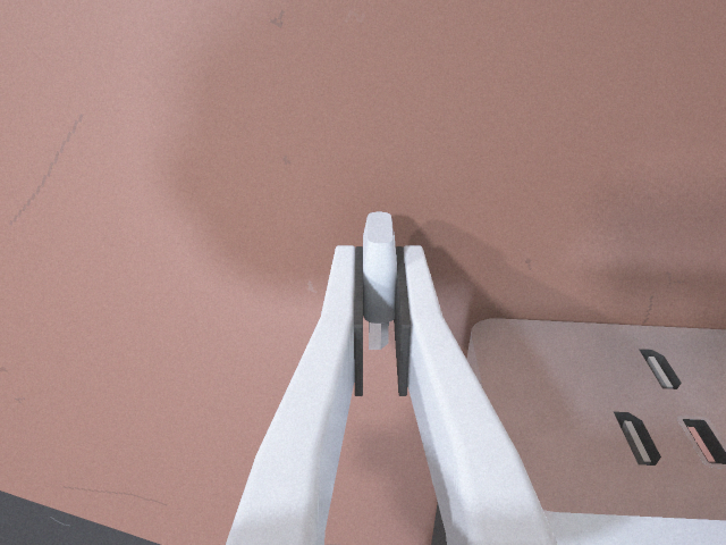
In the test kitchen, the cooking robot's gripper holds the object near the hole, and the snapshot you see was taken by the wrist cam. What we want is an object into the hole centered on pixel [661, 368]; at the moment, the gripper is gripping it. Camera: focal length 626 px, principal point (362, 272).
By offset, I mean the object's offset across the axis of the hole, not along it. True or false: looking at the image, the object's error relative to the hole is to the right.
False

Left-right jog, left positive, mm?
-64.7 mm

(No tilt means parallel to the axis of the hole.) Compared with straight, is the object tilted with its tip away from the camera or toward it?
It's tilted with its tip away from the camera.

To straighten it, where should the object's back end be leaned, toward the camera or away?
It should be leaned away from the camera.
